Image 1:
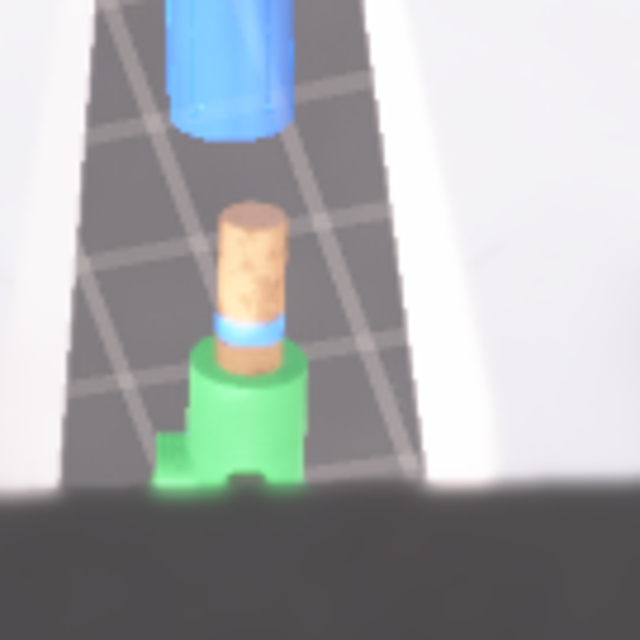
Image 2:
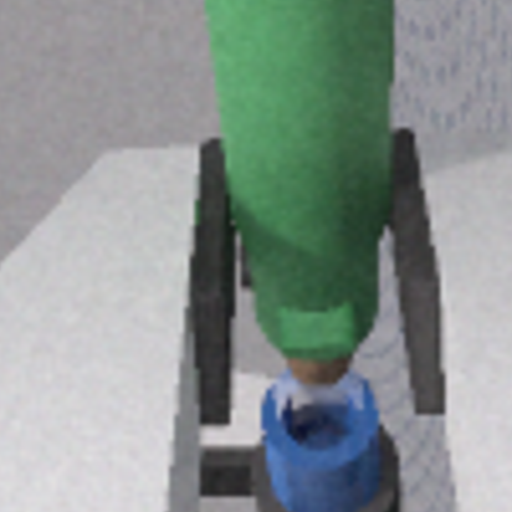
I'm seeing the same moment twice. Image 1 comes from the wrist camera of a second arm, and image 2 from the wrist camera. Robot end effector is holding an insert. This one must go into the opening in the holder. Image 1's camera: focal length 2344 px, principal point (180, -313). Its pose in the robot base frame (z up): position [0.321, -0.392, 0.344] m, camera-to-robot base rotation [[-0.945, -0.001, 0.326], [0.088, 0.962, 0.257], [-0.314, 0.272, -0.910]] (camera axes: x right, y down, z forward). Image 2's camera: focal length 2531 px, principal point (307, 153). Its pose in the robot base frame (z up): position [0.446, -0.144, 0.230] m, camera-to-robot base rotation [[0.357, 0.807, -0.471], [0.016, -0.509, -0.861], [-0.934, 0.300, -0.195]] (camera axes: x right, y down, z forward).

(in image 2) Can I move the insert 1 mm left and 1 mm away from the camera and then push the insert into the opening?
Not yet. That move goes the wrong way. Tilt the insert's back end 3.4 degrees away from the camera, pivoting on its tip. Move the insert 1 mm left and 1 mm towards the camera. Then push it straight in.

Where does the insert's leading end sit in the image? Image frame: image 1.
(253, 215)

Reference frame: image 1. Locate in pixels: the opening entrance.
(232, 116)

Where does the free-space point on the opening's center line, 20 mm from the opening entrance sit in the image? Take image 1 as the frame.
(239, 374)

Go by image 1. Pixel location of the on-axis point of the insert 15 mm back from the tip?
(247, 404)

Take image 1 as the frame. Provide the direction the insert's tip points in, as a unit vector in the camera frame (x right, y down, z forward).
[0.03, -0.98, -0.22]

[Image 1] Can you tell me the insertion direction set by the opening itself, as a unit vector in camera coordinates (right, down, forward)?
[-0.03, -0.98, -0.19]

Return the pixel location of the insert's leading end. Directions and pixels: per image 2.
(319, 357)

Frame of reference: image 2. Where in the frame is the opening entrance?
(319, 413)

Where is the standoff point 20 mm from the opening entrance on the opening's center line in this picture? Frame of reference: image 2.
(306, 307)

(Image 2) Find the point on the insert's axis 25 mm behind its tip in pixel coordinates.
(312, 227)

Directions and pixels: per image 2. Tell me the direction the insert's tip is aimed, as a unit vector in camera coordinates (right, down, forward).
[0.02, 0.41, 0.91]

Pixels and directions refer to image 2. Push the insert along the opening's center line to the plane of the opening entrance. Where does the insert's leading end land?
(323, 396)

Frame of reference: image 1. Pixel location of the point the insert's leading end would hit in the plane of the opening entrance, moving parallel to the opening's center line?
(250, 113)

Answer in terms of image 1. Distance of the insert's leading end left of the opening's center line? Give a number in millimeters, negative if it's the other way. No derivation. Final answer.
-1

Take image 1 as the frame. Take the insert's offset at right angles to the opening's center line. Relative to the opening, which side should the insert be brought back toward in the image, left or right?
Left
